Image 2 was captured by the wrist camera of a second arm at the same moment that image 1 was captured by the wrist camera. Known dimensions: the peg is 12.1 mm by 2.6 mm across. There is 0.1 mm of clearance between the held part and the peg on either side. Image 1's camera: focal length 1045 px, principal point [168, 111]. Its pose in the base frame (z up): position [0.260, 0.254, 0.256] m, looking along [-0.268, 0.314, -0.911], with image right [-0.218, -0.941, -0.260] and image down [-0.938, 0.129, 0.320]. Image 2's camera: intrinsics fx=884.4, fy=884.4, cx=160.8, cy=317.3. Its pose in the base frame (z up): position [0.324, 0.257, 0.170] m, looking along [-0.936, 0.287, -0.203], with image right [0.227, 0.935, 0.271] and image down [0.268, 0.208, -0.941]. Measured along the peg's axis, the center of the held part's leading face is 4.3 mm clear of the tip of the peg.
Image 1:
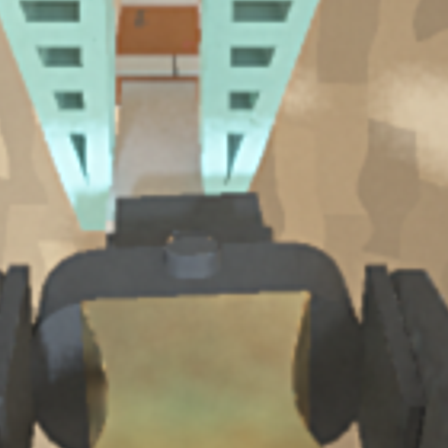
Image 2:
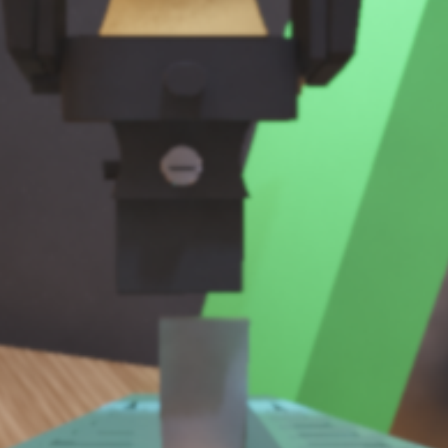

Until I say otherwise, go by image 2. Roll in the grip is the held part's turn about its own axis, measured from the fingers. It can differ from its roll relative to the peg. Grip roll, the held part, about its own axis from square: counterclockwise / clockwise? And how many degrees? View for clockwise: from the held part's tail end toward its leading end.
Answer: Counterclockwise, 2°

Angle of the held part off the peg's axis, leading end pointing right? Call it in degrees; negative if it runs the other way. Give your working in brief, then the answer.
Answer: Leading end at [178, 290]
30 mm back along its center line: [179, 49]
If it were straight, that would be at [182, 50]
The difference has a component of 2.6 px left
At about 8.1 px/mm, that's 2.6 / 8.1 = 0.3 mm
Its tail end leans asin(0.3 / 30) = 1° that way, so its leading end points right
Final answer: 1

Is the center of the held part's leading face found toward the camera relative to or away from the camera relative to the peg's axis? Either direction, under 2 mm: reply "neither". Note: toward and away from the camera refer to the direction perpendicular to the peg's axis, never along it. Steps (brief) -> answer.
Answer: Image 2: leading end at [178, 290], peg at [204, 317]
Image 1: leading end at [187, 219], peg at [156, 229]
Let g be the gap along the axis, d the offset away from image 2's camera, and s the offset to the right in image 2
s ≈ -3.5 mm
In image 2 it looks 3.5 mm out along the axis: 0.98 g + 0.18 d = 3.5
In image 1 it looks -1.3 mm out along the axis: 0.46 g + 0.89 d - 0.02 s = -1.3
Solving: g = 4.3 mm, d = -3.7 mm
Final answer: Toward

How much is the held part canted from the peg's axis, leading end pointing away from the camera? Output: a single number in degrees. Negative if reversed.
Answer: 0
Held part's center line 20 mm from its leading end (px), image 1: [193, 313]
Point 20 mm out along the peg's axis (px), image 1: [153, 321]
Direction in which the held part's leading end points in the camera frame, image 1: [-0.01, -0.36, 0.93]
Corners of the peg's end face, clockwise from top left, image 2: [159, 315], [248, 316], [250, 320], [159, 319]
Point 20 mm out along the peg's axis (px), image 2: [207, 167]
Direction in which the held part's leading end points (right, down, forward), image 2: [0.00, 0.98, 0.19]
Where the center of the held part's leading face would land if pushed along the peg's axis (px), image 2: [178, 322]
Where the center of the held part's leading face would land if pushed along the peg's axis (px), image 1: [186, 202]
